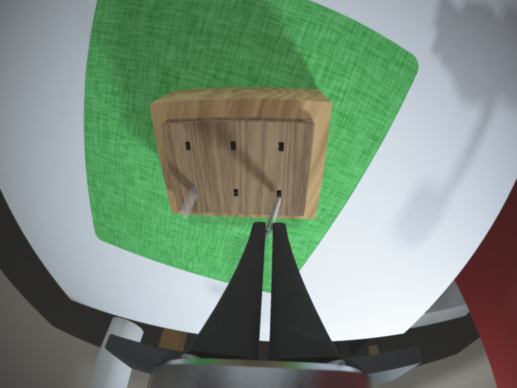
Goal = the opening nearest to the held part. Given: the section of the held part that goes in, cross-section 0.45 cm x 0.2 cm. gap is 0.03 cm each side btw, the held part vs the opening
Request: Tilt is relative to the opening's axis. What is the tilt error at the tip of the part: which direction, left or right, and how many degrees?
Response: Right, 12°

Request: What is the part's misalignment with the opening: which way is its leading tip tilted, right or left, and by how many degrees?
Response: Right, 12 degrees

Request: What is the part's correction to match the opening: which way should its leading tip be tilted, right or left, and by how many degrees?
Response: Left, 12 degrees

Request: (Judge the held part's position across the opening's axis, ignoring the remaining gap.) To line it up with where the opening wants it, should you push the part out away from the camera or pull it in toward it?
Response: Pull in

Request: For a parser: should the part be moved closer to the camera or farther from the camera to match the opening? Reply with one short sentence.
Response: It should be moved closer to the camera.

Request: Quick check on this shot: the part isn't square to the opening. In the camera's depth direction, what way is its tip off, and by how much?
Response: Toward the camera, 4°
